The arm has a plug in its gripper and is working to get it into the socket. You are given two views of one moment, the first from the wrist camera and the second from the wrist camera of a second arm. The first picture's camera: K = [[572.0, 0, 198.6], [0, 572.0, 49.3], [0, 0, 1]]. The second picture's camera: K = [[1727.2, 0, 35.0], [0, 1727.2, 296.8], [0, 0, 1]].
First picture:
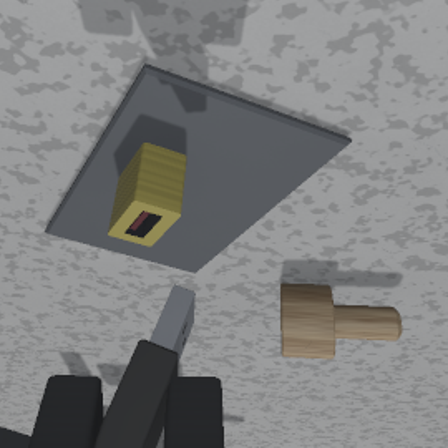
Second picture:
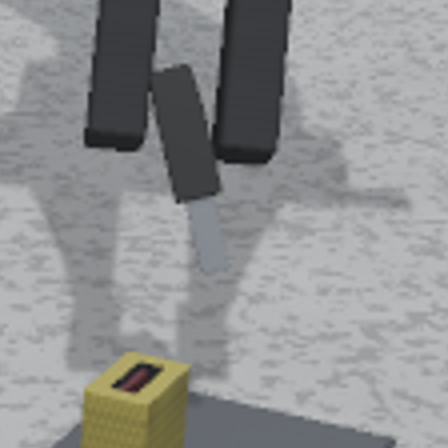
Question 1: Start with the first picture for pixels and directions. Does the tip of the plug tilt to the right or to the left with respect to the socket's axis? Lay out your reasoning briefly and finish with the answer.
Tip at (184, 303)
20 mm back along its center line: (141, 408)
If it were straight, that would be at (173, 422)
The difference has a component of 34.0 px to the left
At about 5.83 px/mm, that's 34.0 / 5.83 = 5.8 mm
Its back end leans asin(5.8 / 20) = 17° that way, so its tip points to the right
So: right
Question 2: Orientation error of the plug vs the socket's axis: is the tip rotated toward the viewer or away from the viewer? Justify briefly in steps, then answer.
If it were straight, the plug would be seen about 70° from end-on
It's seen about 63° from end-on
Its back end leans 70 - 63 = 7° toward the viewer, so its tip points away from the viewer
So: away
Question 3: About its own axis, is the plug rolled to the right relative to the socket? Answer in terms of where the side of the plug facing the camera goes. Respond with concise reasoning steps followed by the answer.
Across its tip, its midline runs from (173, 299) to (195, 308)
Matched to the socket, that would run from (174, 297) to (193, 310)
So it's rolled about 25° to the left
So: no
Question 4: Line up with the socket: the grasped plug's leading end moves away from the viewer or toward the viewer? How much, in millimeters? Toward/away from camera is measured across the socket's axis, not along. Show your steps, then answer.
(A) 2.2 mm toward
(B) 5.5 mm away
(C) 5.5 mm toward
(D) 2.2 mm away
The first picture: tip at (184, 303), socket at (143, 225)
The second picture: tip at (213, 264), socket at (137, 377)
Let g be the gap along the axis, d the offset away from the first picture's camera, and s the offset to the right in the first picture
s ≈ 10.6 mm
In the first picture it looks 13.6 mm out along the axis: 0.89 g + 0.45 d - 0.02 s = 13.6
In the second picture it looks 18.8 mm out along the axis: 0.92 g - 0.4 d - 0.02 s = 18.8
Solving: g = 18.3 mm, d = -5.5 mm
So: B
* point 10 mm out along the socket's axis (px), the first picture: (136, 268)
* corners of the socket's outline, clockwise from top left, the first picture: (142, 210), (163, 216), (143, 238), (123, 233)
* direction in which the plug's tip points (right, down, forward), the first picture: [0.35, -0.56, 0.75]
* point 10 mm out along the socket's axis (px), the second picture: (141, 319)
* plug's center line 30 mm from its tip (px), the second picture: (171, 80)
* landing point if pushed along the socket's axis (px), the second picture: (205, 369)
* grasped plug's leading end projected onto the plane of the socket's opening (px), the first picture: (191, 218)
